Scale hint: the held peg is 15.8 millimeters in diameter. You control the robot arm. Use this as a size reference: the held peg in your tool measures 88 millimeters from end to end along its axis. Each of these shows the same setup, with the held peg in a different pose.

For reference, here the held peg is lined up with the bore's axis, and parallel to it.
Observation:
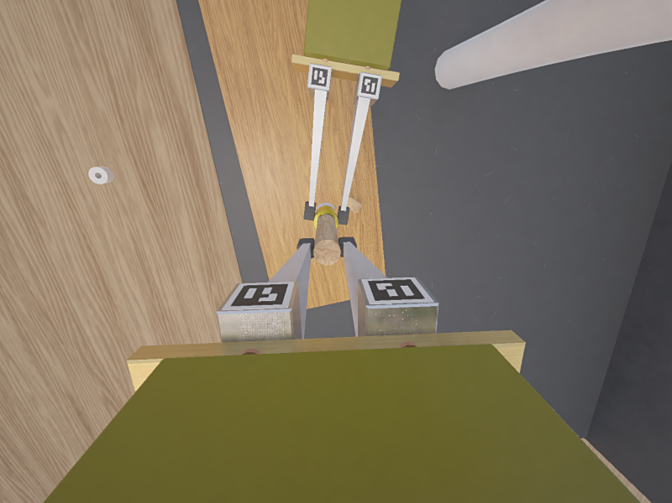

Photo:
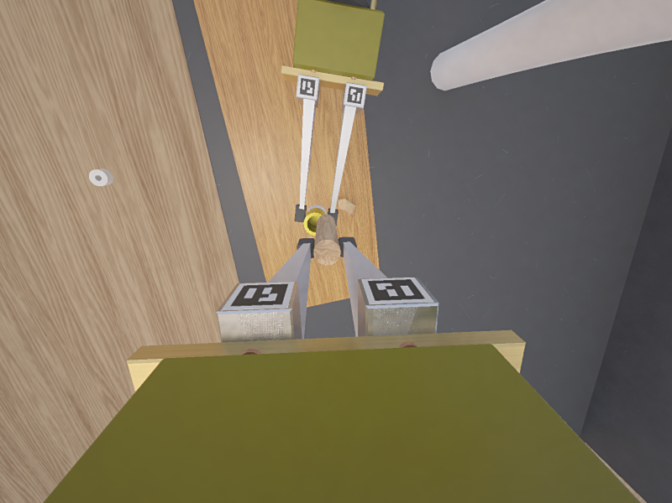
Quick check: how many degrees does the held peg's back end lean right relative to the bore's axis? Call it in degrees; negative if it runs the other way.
0
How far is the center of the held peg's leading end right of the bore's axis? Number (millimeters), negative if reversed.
10.0
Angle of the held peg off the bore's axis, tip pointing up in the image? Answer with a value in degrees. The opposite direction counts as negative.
0
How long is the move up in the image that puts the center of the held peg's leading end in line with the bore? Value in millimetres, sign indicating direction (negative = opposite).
-4.2
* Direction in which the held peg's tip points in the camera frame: [-0.04, -0.29, 0.96]

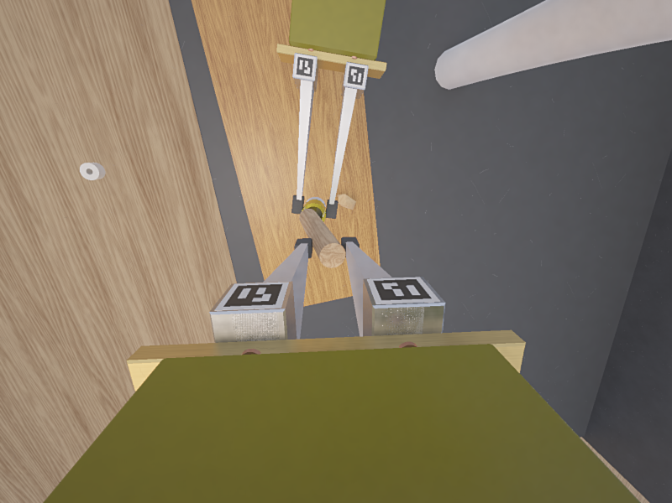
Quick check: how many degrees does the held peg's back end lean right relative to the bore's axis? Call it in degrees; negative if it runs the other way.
12
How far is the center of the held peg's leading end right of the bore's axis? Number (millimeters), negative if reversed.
-4.3
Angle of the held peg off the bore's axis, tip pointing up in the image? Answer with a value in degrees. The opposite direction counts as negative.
5
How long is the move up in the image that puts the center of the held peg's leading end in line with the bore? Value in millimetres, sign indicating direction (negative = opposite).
0.8
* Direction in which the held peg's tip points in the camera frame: [-0.25, -0.36, 0.90]

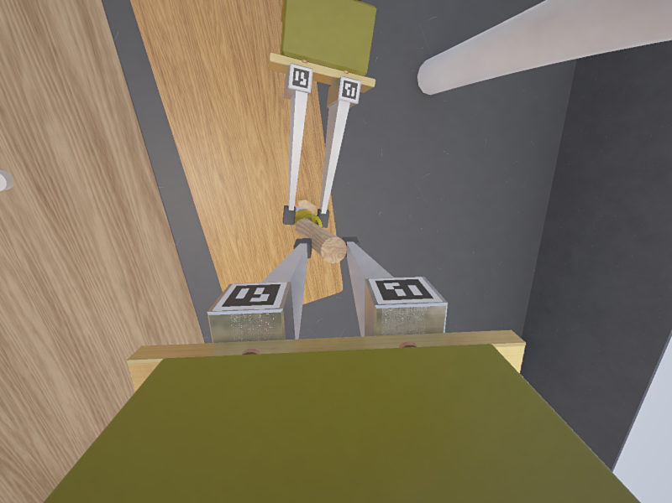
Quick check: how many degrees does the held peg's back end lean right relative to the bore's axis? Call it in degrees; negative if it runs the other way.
2
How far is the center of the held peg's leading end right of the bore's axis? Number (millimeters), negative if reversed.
-5.4
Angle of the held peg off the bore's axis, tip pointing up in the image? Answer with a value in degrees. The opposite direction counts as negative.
-3
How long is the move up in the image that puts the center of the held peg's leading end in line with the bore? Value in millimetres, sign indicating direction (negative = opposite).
1.0
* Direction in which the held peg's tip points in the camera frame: [-0.30, -0.23, 0.92]

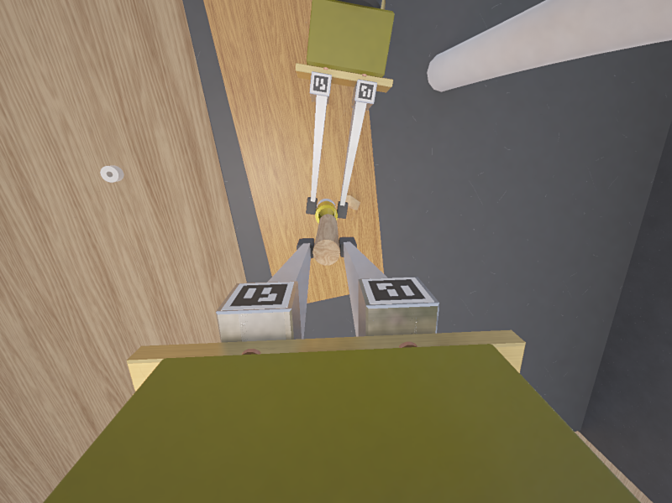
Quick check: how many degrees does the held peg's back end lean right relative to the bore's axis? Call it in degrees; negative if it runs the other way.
-1
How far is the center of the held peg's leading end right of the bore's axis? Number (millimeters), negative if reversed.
1.1
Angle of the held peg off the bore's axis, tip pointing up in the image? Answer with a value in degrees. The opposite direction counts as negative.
0
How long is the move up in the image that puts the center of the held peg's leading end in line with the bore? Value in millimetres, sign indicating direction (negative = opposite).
1.3
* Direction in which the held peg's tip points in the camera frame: [-0.02, -0.29, 0.96]

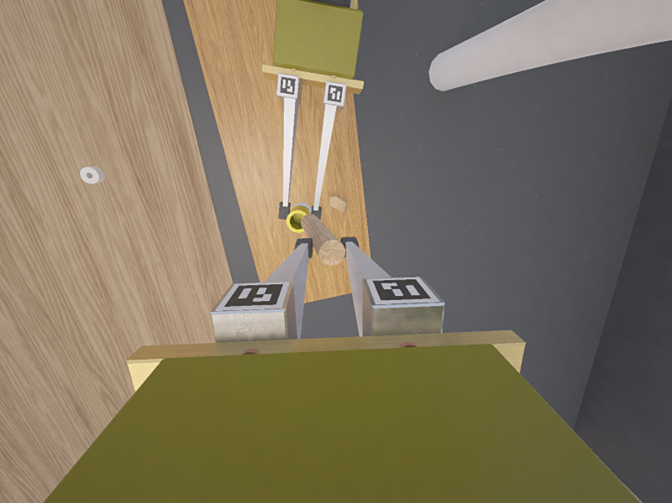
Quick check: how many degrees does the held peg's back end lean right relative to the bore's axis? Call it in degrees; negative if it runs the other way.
11
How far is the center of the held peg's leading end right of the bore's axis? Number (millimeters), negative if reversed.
12.5
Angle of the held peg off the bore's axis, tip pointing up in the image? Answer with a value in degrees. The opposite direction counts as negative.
0
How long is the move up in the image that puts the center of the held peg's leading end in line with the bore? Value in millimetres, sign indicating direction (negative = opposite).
-3.4
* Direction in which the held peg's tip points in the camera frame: [-0.23, -0.29, 0.93]

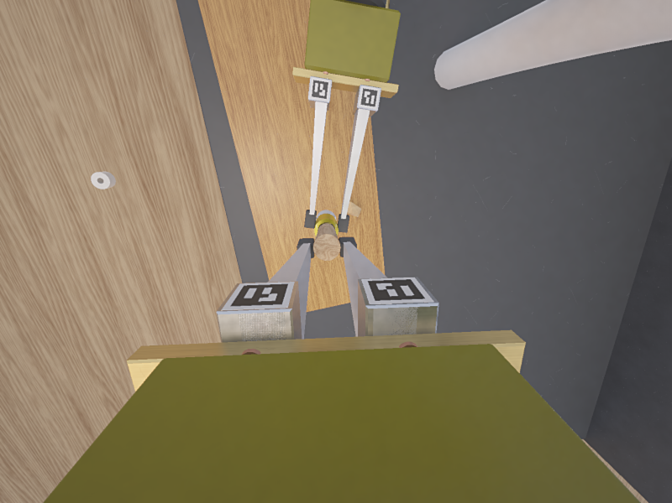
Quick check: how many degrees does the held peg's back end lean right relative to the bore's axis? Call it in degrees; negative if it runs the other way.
0
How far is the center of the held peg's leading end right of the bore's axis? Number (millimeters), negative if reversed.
0.1
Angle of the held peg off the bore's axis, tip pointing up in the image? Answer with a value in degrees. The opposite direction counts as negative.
-7
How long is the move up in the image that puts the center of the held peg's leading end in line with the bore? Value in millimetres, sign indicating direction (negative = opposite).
-0.1
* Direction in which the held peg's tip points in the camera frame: [-0.03, -0.17, 0.99]

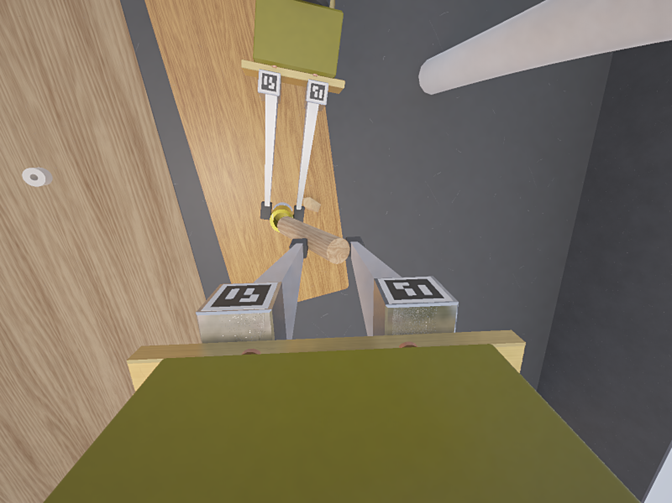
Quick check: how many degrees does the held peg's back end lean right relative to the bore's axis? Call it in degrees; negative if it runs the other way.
20
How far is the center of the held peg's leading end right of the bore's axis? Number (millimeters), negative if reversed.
4.1
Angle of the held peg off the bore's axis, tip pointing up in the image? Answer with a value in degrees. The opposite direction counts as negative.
0
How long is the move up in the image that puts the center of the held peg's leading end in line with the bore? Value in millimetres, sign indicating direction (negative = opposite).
-0.7
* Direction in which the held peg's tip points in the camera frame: [-0.50, -0.25, 0.83]
